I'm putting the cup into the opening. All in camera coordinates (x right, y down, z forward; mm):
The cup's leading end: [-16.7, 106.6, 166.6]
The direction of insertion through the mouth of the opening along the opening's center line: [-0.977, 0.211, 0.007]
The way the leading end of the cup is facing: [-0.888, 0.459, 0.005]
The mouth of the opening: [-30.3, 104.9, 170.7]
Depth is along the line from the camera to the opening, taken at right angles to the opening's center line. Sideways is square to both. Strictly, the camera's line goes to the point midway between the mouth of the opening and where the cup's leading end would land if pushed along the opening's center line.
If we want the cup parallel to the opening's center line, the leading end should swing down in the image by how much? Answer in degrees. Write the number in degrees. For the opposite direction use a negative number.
-13.1

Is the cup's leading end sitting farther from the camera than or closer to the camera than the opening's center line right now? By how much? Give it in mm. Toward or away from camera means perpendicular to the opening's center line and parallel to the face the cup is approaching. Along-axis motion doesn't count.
1.3 mm closer

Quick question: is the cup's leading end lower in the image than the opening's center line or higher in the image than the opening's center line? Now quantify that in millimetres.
5.9 mm lower
